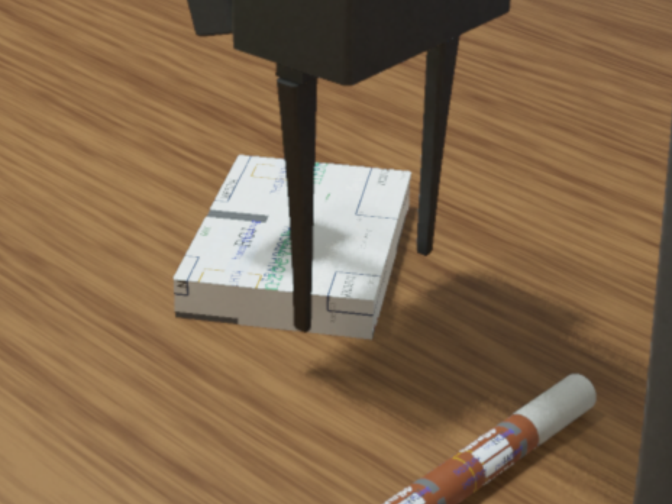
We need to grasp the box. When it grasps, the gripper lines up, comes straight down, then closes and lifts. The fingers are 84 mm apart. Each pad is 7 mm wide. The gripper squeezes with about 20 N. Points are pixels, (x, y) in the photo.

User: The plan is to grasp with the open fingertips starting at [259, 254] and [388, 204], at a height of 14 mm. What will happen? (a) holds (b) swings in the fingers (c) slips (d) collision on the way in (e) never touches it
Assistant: d
